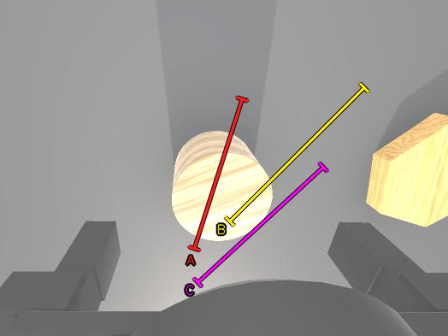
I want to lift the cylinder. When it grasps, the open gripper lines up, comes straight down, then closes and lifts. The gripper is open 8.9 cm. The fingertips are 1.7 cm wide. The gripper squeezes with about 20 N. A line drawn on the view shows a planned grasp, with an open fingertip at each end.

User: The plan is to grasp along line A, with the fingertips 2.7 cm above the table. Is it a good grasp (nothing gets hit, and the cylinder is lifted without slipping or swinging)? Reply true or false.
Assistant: true
